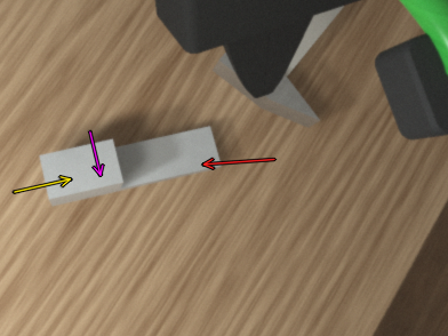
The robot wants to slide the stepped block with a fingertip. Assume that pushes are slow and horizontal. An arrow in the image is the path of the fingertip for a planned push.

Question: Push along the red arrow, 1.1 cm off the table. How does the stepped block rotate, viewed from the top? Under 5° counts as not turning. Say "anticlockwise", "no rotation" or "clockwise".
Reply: no rotation
